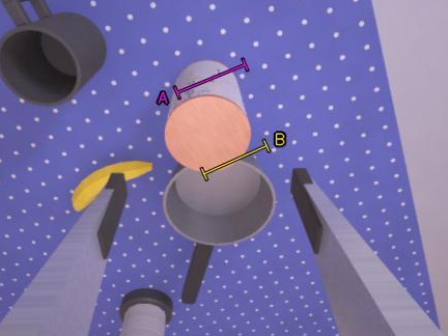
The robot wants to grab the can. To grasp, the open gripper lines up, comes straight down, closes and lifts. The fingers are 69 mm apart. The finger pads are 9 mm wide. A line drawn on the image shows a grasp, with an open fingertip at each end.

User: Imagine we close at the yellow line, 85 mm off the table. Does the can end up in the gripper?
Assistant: No
